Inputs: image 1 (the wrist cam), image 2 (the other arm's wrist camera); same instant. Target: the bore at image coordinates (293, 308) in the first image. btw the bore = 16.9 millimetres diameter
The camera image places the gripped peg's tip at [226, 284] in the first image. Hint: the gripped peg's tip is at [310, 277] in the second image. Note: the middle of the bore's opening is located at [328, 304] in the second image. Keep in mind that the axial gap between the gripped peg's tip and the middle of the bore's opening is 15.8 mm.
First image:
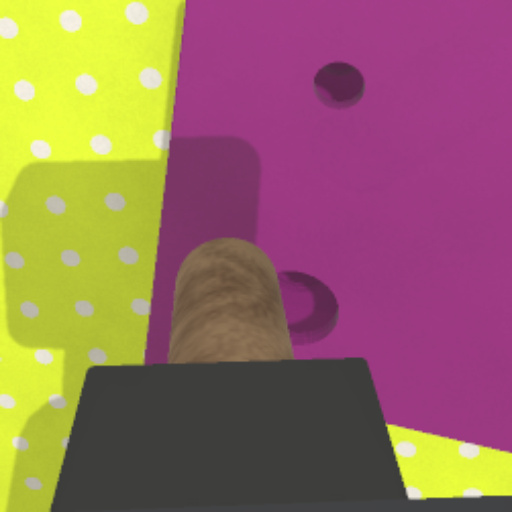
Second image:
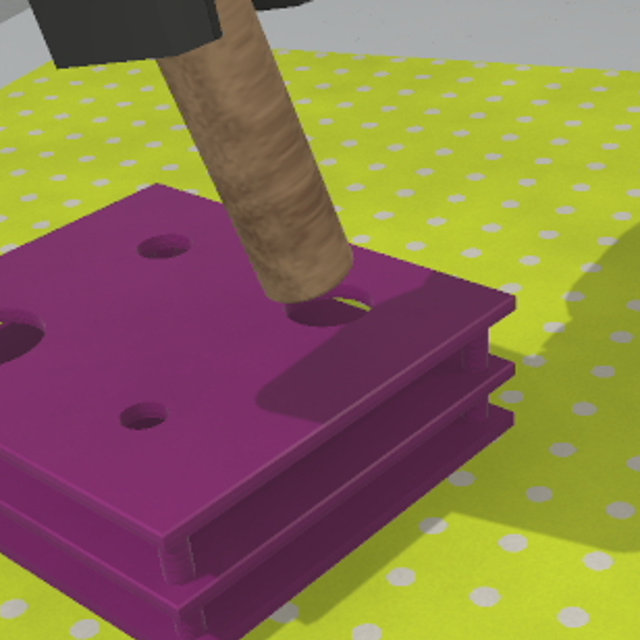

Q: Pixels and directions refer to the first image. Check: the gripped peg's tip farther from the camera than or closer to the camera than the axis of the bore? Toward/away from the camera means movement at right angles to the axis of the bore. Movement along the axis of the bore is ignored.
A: closer
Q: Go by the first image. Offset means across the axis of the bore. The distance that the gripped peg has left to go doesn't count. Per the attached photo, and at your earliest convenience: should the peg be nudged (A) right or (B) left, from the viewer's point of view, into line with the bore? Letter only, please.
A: A
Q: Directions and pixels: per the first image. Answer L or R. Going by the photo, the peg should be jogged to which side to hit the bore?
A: R
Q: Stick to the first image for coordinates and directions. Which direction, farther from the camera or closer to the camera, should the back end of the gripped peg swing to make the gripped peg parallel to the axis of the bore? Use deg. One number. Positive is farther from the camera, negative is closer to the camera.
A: 13
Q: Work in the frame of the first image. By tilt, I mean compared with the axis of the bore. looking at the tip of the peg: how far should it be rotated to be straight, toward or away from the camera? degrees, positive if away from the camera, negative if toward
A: -13°
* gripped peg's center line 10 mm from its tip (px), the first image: [228, 319]
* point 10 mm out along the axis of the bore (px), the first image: [289, 350]
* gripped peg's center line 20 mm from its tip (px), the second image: [264, 171]
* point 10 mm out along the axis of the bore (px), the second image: [323, 255]
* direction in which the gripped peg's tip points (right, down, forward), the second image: [0.35, 0.68, 0.64]
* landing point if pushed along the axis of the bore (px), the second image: [318, 359]
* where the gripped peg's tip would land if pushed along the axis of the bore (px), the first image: [241, 224]
